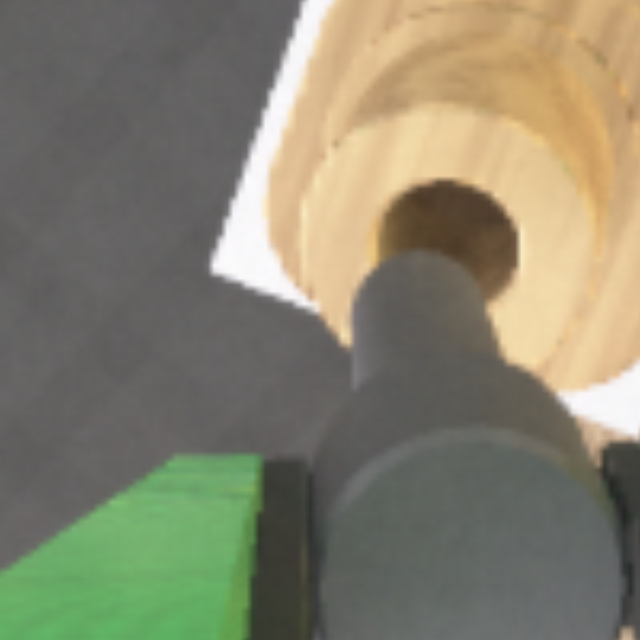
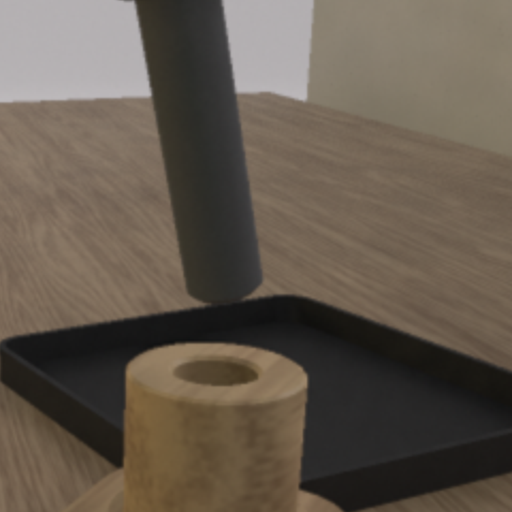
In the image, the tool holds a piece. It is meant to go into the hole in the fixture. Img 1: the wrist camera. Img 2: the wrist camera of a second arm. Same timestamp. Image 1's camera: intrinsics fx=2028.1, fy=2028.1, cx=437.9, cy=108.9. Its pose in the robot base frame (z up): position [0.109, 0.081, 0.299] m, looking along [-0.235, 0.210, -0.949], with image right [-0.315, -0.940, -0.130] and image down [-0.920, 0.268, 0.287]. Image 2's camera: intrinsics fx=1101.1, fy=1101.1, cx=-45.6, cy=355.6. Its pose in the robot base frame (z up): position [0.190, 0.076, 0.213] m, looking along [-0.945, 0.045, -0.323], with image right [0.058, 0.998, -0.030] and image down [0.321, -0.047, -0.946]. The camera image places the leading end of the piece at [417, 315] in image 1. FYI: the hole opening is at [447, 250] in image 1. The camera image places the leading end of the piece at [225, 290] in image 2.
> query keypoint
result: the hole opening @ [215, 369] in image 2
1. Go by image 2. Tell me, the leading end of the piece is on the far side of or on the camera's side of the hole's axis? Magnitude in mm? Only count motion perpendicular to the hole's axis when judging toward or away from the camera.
far side, 1 mm
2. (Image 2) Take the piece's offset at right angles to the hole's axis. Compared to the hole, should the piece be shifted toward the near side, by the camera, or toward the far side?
Toward the near side, 1 mm.
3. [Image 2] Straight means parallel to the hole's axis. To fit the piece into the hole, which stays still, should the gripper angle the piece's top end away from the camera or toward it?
Angle the top end 9 degrees away from the camera.
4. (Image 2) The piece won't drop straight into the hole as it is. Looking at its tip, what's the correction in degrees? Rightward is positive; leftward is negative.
-11°
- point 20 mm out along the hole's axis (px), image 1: [405, 367]
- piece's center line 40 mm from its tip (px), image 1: [457, 513]
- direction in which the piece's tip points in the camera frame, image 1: [-0.06, -0.13, 0.99]
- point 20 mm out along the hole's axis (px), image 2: [223, 205]
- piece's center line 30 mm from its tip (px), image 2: [184, 37]
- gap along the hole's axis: 10 mm
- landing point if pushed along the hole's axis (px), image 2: [221, 367]
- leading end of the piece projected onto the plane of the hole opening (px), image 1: [437, 261]
